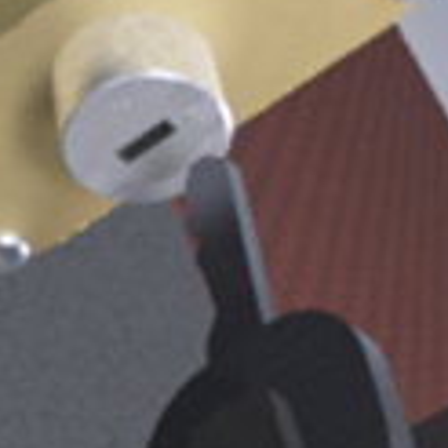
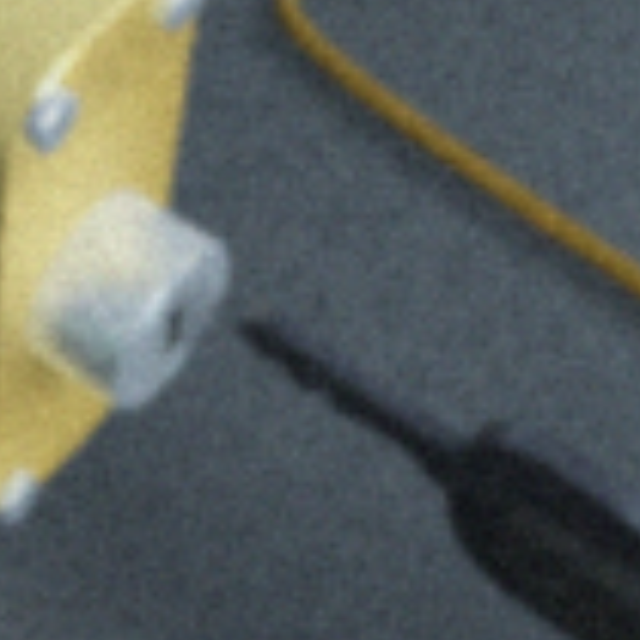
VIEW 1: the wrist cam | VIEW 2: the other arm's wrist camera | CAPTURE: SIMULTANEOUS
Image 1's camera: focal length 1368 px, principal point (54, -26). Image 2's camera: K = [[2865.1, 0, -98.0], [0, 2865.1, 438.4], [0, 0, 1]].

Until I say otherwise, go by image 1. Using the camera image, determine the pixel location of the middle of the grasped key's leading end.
(203, 164)
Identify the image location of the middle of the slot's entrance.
(146, 141)
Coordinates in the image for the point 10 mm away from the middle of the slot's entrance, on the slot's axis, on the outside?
(158, 199)
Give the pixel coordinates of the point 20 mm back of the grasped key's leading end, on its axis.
(230, 292)
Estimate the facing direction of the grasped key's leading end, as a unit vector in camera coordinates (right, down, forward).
[-0.05, -0.54, 0.84]
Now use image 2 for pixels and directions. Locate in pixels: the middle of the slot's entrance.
(173, 329)
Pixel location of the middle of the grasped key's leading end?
(242, 318)
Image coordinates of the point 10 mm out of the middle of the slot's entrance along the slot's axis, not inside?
(249, 377)
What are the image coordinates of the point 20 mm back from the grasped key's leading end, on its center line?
(395, 423)
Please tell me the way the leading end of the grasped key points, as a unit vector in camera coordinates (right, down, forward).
[-0.75, -0.56, 0.36]
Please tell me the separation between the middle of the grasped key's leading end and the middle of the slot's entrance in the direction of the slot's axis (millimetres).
6.8
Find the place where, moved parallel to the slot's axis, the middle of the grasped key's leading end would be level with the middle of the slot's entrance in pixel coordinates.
(190, 285)
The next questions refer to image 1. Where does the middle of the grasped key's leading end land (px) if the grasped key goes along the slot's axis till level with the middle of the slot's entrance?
(193, 126)
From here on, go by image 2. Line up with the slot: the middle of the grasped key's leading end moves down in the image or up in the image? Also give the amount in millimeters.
4.9 mm down
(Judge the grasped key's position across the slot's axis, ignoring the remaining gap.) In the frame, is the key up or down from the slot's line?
It's up from the line in the frame.
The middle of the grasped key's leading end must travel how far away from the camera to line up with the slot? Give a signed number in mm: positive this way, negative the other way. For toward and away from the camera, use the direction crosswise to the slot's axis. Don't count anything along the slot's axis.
3.4
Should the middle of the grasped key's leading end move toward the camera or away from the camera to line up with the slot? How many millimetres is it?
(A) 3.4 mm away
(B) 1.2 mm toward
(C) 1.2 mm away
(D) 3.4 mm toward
A
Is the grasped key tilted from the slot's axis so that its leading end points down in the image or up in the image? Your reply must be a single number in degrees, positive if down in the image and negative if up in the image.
-3
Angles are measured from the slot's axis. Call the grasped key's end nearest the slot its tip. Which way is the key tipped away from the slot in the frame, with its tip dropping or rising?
rising
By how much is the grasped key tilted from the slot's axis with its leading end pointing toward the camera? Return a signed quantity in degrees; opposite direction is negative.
-1
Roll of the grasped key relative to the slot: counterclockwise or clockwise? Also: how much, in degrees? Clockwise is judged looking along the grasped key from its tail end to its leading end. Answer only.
5° counterclockwise
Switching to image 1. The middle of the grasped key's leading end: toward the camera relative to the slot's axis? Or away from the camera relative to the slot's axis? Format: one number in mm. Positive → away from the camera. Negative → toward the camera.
-0.7
